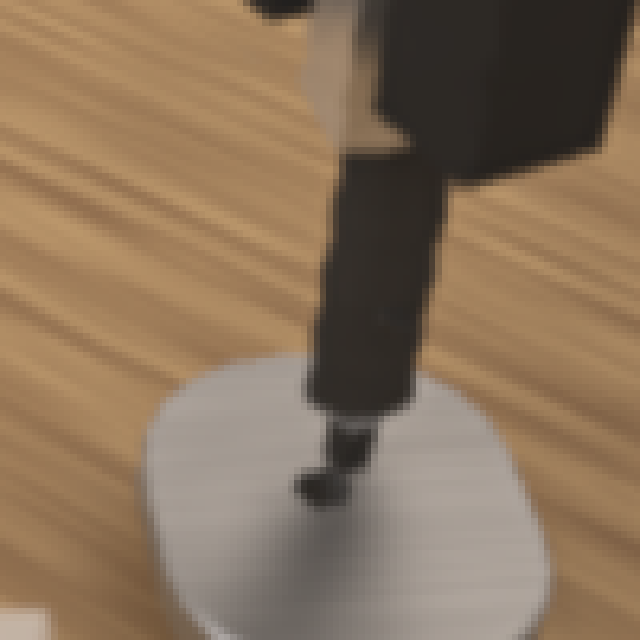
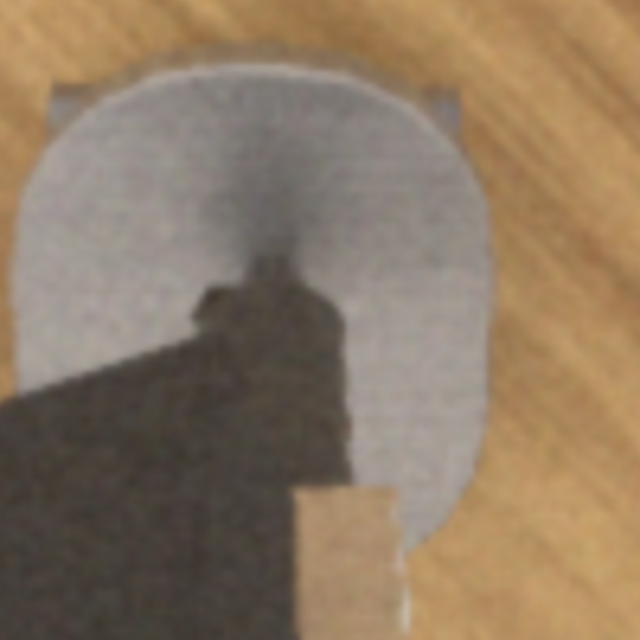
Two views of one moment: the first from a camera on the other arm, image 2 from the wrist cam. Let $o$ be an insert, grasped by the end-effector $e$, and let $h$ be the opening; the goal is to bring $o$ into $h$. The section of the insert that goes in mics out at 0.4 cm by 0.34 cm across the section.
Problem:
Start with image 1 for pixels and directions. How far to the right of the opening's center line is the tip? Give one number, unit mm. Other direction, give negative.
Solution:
1.3

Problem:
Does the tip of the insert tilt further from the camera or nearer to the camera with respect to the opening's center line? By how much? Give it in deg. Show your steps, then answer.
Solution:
If it were straight, the insert would be seen about 49° from end-on
It's seen about 49° from end-on
Its back end leans 49 - 49 = 0°
Answer: 0°

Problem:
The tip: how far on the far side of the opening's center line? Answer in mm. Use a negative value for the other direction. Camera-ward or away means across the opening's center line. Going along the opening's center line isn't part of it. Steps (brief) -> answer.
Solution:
Image 1: tip at (347, 457), opening at (322, 487)
Image 2: tip at (271, 281), opening at (230, 315)
Let g be the gap along the axis, d the offset away from image 1's camera, and s the offset to the right in image 1
s ≈ 1.3 mm
In image 1 it looks 2.4 mm out along the axis: 0.75 g + 0.66 d = 2.4
In image 2 it looks -1.9 mm out along the axis: 0.46 g - 0.84 d + 0.28 s = -1.9
Solving: g = 0.6 mm, d = 3.0 mm
Answer: 3.0

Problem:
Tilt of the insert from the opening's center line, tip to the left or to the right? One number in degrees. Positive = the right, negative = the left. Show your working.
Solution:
Tip at (347, 457)
20 mm back along its center line: (386, 227)
If it were straight, that would be at (386, 227)
The difference has a component of 0.0 px to the right
At about 15.21 px/mm, that's 0.0 / 15.21 = 0.0 mm
Its back end leans asin(0.0 / 20) = 0° that way
Answer: 0
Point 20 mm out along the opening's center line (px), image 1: (361, 257)
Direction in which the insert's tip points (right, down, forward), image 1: [-0.01, 0.81, 0.59]
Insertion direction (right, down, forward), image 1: [-0.01, 0.81, 0.59]
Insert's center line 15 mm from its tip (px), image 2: (271, 416)
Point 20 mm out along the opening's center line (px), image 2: (224, 504)
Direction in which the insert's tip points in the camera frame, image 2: [0.01, -0.31, 0.95]
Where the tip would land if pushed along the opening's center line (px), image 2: (271, 277)
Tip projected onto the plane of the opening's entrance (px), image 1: (346, 463)
